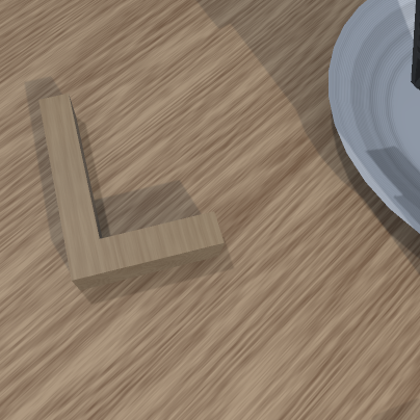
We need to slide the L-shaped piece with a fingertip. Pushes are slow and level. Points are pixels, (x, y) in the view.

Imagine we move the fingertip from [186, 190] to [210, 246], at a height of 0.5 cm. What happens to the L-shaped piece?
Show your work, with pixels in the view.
In the view, it goes mostly down.
The center of mass is at [104, 208]. Projected to the push's height, it's at [105, 213].
The push's line passes right of the center of mass.
Pushing down, right of the center of mass, turns it clockwise.
Answer: It slides, and turns clockwise by about 20° (seen from above).
